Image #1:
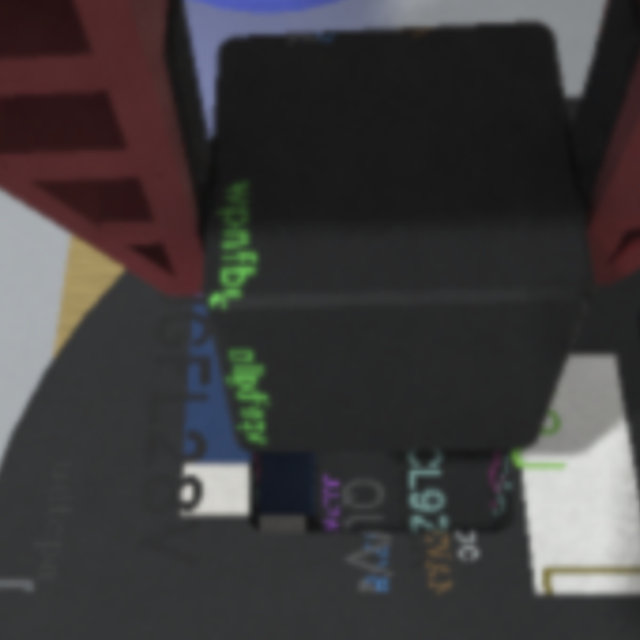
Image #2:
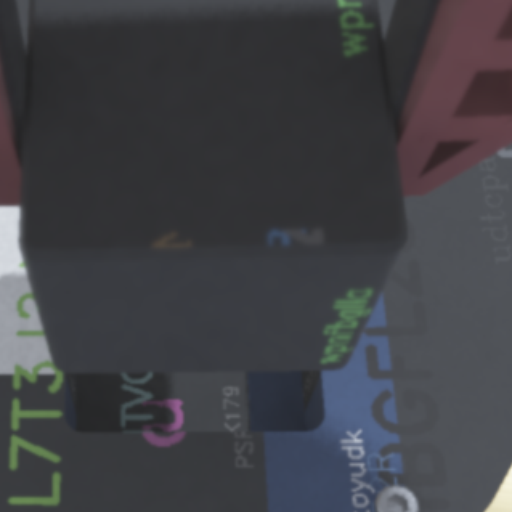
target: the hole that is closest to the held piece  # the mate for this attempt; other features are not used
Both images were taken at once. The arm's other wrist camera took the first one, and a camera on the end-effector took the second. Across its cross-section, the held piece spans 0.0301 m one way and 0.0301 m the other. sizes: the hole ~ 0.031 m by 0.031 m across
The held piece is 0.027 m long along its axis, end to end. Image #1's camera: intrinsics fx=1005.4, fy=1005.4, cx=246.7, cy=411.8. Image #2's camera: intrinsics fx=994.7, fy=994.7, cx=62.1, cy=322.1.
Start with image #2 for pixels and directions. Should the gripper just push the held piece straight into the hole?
Yes. It's lined up and straight, so slide it straight in.
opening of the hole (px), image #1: [376, 414]
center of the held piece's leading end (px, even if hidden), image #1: [380, 326]
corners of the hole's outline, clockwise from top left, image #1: [254, 313], [493, 307], [516, 531], [246, 532]
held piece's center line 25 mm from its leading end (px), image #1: [388, 164]
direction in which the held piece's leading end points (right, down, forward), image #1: [0.09, 0.47, 0.88]
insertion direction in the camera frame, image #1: [0.09, 0.48, 0.87]
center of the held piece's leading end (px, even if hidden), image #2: [195, 242]
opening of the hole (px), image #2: [190, 312]
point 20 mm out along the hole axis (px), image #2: [195, 238]
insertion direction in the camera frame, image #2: [0.09, 0.39, 0.92]
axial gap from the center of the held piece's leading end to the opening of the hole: 19 mm
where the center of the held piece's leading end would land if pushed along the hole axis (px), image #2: [190, 313]
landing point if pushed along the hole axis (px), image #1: [376, 413]

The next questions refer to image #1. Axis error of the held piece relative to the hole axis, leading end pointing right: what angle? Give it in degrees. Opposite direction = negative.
0

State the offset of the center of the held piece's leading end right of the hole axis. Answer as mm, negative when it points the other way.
0
